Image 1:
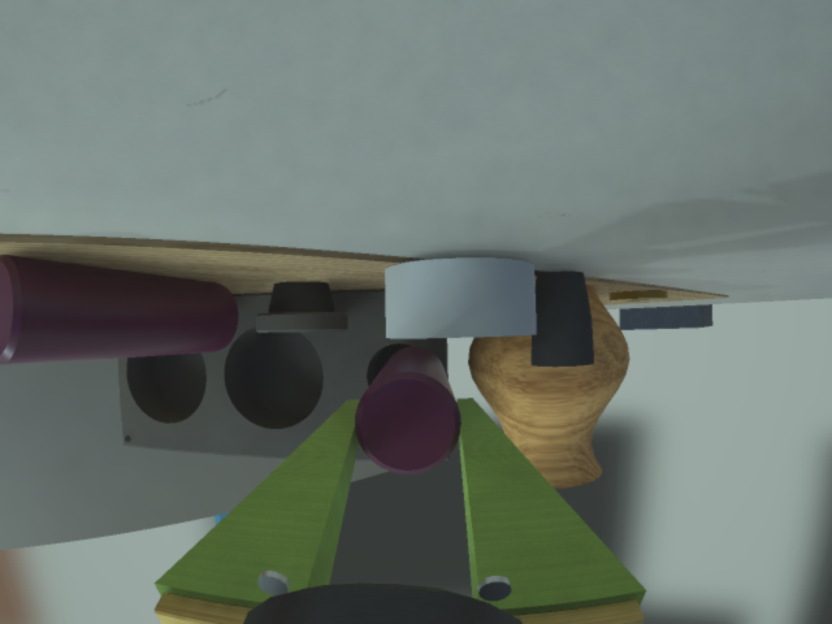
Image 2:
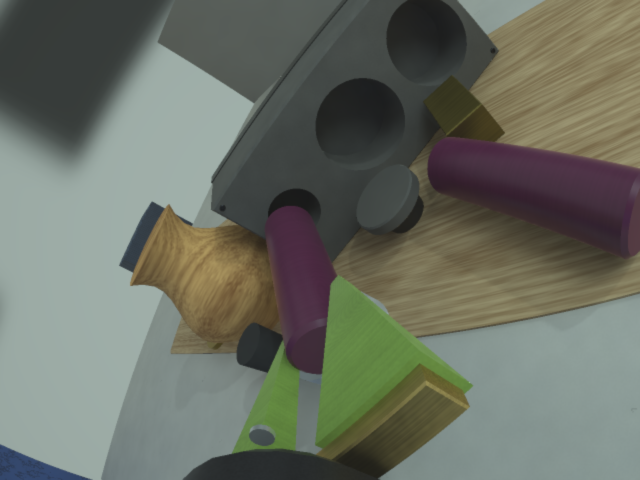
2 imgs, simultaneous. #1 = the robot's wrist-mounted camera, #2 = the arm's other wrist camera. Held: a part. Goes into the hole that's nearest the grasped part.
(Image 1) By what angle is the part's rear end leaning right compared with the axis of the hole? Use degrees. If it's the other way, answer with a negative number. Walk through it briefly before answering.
Tip at (414, 376)
50 mm back along its center line: (412, 392)
If it were straight, that would be at (409, 388)
The difference has a component of 2.4 px right
At about 2.38 px/mm, that's 2.4 / 2.38 = 1.0 mm
Its rear end leans asin(1.0 / 50) = 1° that way, so its tip points left
Answer: 1

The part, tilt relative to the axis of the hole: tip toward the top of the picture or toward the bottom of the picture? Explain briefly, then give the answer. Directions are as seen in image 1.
Tip at (414, 376)
50 mm back along its center line: (412, 392)
If it were straight, that would be at (409, 388)
The difference has a component of 3.8 px toward the bottom of the picture
At about 2.36 px/mm, that's 3.8 / 2.36 = 1.6 mm
Its rear end leans asin(1.6 / 50) = 2° that way, so its tip points toward the top of the picture
Answer: Up
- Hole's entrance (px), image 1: (399, 376)
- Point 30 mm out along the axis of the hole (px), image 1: (394, 382)
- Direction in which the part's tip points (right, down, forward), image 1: [0.01, 0.00, 1.00]
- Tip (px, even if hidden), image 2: (289, 227)
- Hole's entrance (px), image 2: (294, 213)
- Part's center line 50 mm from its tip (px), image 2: (301, 269)
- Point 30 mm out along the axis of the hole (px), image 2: (304, 234)
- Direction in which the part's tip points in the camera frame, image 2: [-0.20, -0.47, 0.86]
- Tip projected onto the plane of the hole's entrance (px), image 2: (287, 223)
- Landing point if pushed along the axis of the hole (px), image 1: (414, 375)
